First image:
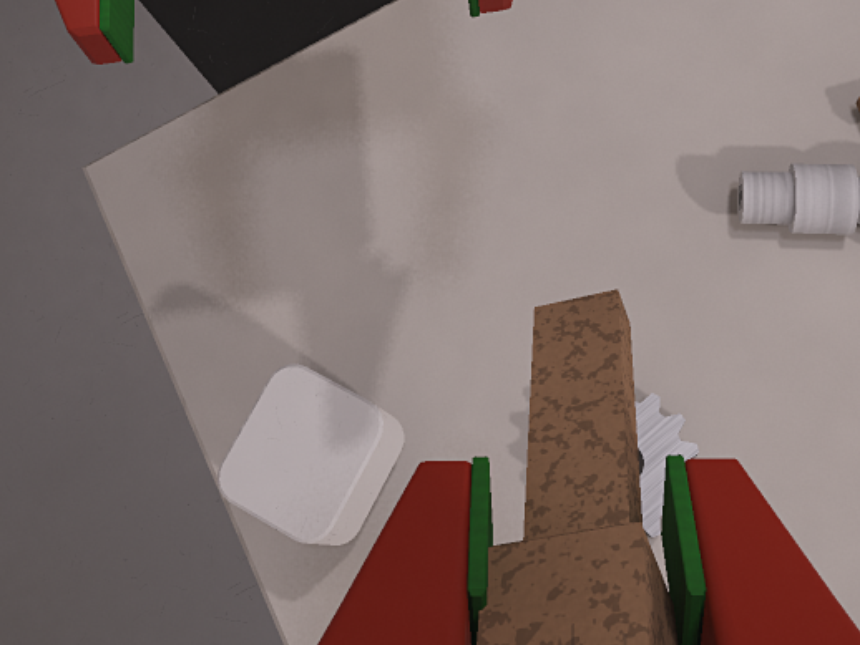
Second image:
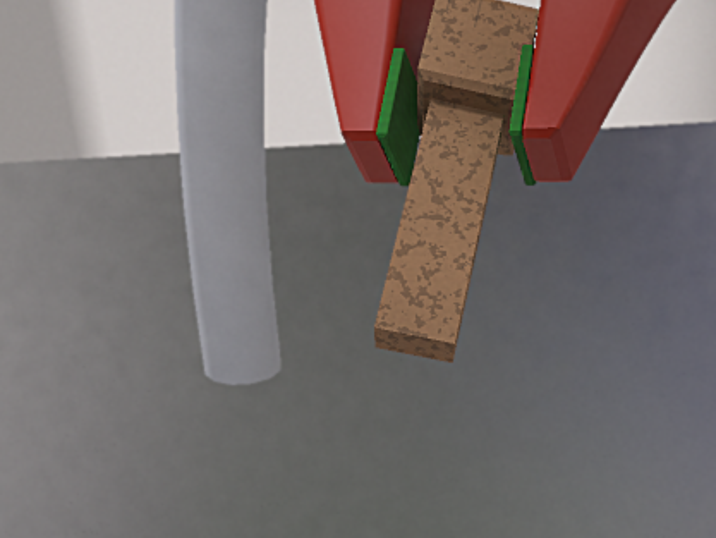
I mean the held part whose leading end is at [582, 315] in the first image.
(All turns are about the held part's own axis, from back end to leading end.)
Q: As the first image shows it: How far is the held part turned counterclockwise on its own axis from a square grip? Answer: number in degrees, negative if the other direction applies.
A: 17

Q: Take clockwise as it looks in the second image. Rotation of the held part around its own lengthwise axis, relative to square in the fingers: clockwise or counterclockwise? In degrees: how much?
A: 17° clockwise

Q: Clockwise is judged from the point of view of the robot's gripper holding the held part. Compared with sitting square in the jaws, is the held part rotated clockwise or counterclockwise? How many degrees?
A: 17° counterclockwise
